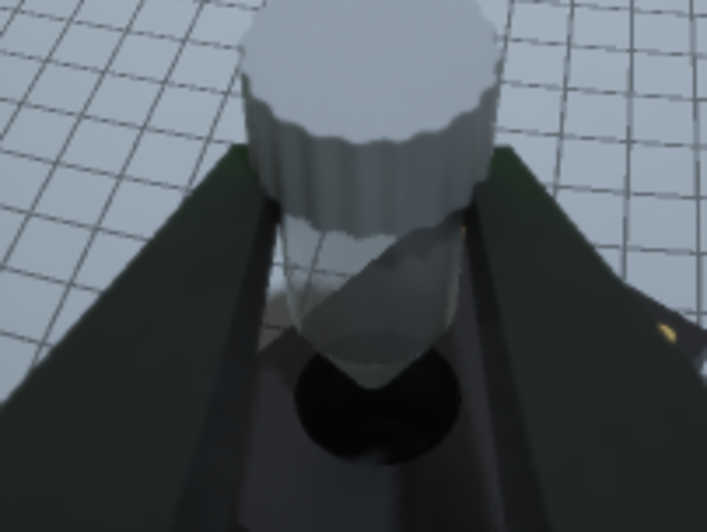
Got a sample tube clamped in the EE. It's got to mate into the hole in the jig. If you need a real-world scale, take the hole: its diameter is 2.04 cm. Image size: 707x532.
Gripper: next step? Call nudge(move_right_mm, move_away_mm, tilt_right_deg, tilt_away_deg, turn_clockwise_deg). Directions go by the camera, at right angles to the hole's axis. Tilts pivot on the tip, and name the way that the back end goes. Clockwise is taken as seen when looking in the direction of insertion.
nudge(0.6, 0.6, 0, 0, 0)

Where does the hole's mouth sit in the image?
(377, 396)

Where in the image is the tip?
(372, 372)

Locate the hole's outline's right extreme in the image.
(461, 394)

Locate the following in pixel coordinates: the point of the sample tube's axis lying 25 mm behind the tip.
(371, 249)

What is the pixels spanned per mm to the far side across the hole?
6.7

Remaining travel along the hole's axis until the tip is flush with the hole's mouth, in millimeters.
6.8 mm

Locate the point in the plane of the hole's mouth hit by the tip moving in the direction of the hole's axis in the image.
(373, 400)
